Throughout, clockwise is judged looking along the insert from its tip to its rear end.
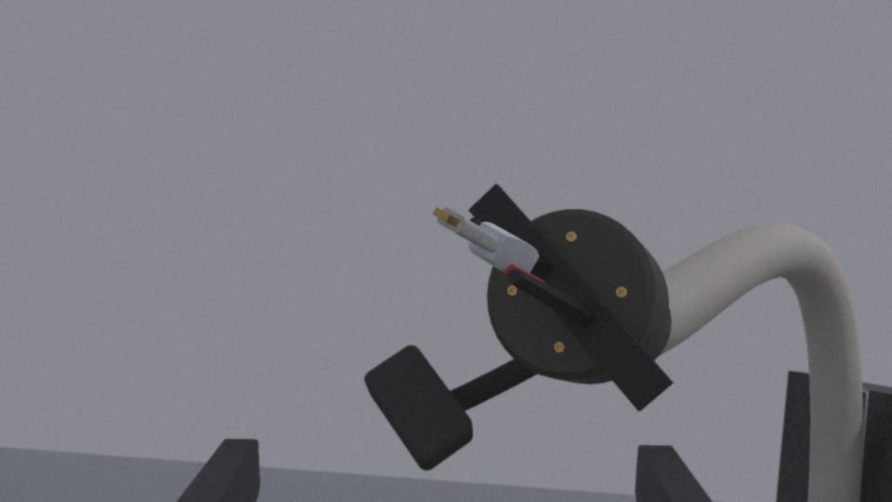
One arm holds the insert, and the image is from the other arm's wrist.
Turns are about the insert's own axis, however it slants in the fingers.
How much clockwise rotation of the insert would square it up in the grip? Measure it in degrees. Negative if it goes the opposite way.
+18
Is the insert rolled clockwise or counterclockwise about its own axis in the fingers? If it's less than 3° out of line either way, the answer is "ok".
counterclockwise
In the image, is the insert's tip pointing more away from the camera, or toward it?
toward
